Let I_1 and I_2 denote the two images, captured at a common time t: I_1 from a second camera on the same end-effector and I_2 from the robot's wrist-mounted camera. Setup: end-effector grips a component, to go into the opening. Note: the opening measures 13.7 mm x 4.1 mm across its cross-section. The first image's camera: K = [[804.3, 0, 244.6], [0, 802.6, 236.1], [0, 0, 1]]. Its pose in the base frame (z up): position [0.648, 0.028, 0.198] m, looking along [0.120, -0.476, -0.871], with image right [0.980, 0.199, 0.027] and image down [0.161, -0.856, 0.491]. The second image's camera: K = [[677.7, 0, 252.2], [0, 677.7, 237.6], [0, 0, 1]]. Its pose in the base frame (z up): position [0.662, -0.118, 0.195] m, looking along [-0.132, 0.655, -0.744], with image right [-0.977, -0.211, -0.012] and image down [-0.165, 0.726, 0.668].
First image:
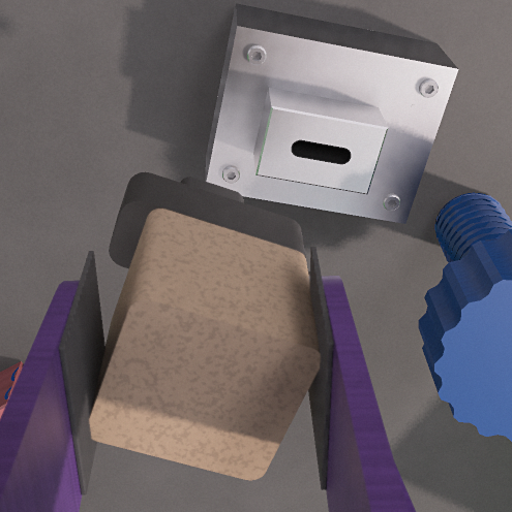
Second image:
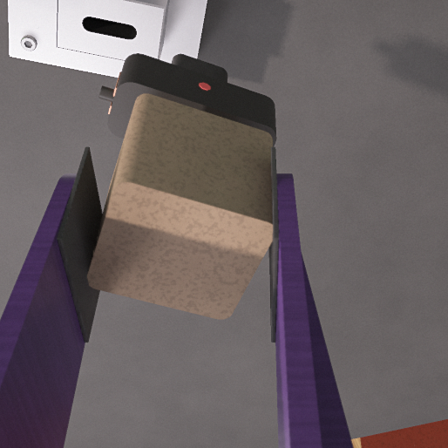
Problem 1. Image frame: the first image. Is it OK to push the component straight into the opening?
No. Roll the component 8.8° counterclockwise, as seen from its rear end. Shift the component 0.024 m right and 0.003 m away from the camera. Then guide it straight in.
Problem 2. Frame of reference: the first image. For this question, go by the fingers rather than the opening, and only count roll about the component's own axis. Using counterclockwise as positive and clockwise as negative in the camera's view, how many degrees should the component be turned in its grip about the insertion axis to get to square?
+21.0°
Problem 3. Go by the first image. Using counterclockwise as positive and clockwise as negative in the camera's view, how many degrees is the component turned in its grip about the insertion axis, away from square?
-21.0°
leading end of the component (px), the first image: x=211, y=191
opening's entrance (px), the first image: x=321, y=152
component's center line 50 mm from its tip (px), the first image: x=204, y=339
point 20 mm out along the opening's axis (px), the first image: x=332, y=192
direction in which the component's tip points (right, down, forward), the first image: [-0.01, -0.48, 0.88]
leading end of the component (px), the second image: x=200, y=67
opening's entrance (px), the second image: x=109, y=28
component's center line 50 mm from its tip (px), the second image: x=183, y=207
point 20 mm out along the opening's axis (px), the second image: x=94, y=66
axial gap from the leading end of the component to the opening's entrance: 0.019 m
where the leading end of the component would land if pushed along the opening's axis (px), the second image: x=205, y=30
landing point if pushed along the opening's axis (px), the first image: x=212, y=153
